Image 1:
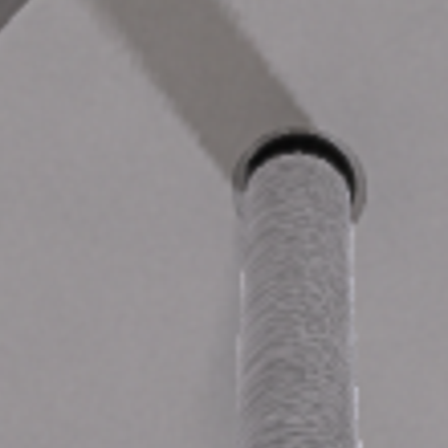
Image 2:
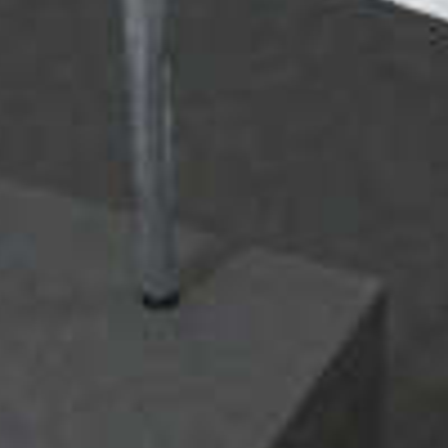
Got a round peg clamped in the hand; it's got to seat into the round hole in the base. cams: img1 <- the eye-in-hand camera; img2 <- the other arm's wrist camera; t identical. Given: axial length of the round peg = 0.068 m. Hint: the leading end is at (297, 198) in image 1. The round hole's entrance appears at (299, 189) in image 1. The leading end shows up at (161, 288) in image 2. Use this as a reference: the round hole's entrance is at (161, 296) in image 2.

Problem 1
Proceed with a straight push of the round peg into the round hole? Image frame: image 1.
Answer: Yes. It's lined up and straight, so slide it straight in.
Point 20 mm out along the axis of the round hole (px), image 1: (284, 384)
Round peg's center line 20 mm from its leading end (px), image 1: (297, 397)
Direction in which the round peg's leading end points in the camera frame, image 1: [0.00, -0.44, 0.90]
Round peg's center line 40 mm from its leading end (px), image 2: (144, 29)
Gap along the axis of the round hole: 1.2 mm
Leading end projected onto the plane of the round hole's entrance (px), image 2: (161, 296)
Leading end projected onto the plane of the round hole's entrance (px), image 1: (297, 187)
